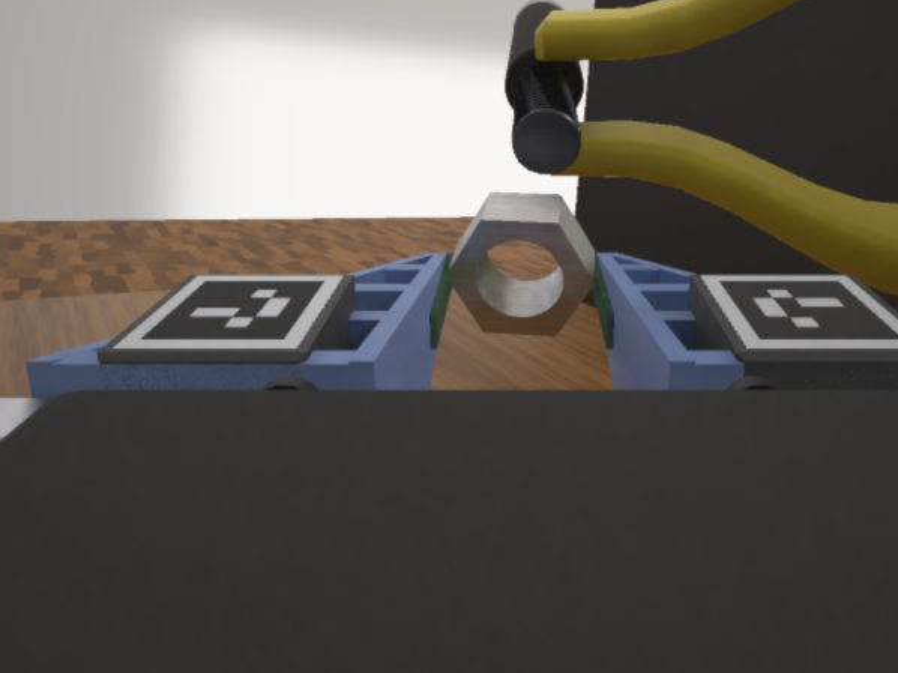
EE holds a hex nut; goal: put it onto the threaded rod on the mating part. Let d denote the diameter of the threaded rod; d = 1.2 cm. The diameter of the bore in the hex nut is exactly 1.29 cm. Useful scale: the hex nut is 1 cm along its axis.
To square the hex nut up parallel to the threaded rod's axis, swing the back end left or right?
Right
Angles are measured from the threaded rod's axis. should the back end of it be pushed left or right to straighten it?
right
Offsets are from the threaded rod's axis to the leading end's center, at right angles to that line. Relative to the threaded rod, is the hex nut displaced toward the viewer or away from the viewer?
Away from the viewer
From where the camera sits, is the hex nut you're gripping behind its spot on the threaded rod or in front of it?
Behind
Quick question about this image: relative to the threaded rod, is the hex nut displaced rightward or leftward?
It's displaced leftward.
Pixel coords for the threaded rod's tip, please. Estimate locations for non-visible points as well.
[546, 143]
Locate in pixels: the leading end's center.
[525, 246]
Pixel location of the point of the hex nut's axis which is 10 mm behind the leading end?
[519, 279]
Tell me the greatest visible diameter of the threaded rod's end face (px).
70 px
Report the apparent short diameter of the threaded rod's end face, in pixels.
65 px
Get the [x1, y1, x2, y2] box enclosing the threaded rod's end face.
[511, 110, 581, 175]
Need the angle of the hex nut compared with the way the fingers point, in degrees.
9.7°
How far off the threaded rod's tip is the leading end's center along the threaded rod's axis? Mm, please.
8.1 mm
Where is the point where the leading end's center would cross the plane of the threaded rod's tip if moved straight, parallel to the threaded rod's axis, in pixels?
[526, 224]
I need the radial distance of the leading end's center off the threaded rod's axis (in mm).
15.2 mm
